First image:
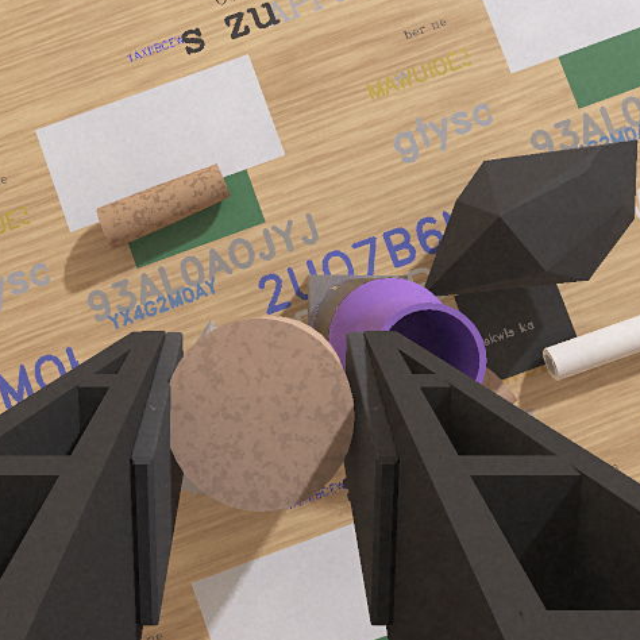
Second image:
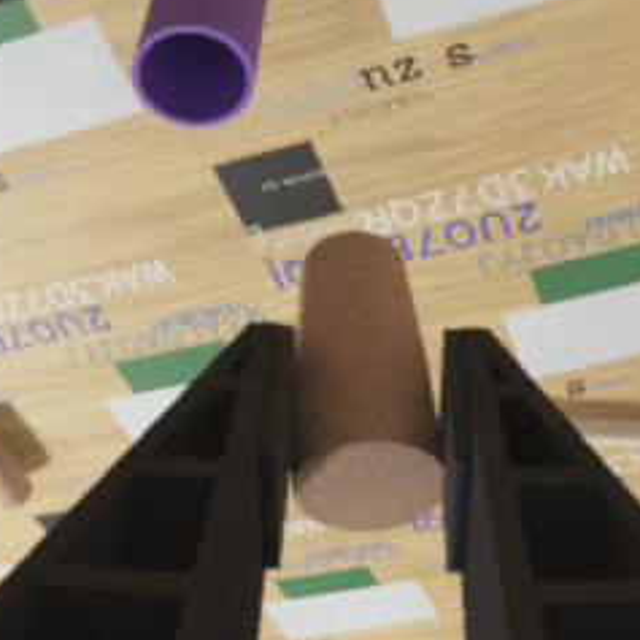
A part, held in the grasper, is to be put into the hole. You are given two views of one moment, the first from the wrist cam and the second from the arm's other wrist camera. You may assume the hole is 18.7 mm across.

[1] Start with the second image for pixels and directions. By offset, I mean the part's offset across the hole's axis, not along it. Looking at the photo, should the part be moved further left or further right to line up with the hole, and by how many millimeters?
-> Further left, 28.1 mm
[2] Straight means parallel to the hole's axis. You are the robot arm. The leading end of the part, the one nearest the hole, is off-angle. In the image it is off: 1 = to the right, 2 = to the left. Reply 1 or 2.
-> 2
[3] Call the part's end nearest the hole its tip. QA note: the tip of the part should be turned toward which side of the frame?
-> Right
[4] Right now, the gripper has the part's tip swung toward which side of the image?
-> Left
